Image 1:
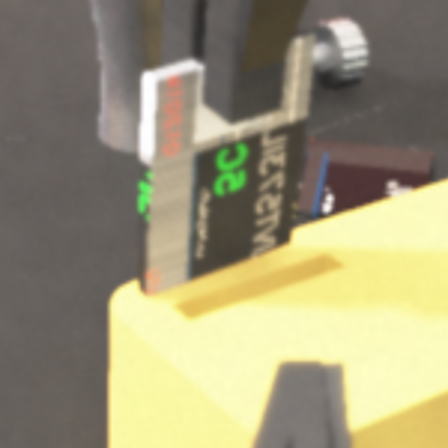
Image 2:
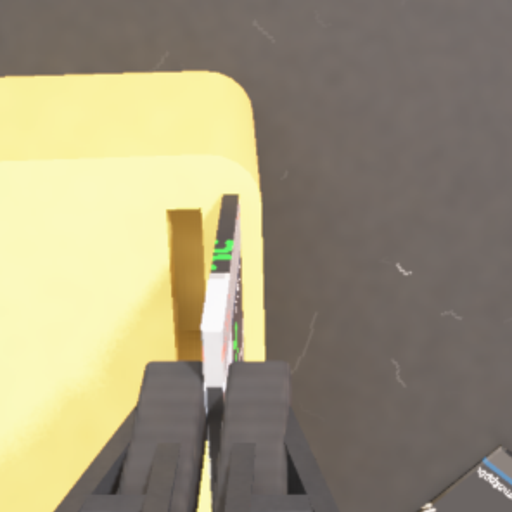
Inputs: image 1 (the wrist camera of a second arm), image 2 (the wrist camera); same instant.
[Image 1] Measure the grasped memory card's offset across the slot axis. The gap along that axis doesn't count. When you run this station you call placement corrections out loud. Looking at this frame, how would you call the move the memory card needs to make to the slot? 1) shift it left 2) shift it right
2
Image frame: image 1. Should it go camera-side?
Yes.
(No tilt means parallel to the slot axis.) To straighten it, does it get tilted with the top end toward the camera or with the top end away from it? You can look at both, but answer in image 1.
Top away
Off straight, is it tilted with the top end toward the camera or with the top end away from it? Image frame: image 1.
Top toward
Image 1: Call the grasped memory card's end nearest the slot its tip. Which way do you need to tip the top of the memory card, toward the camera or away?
away
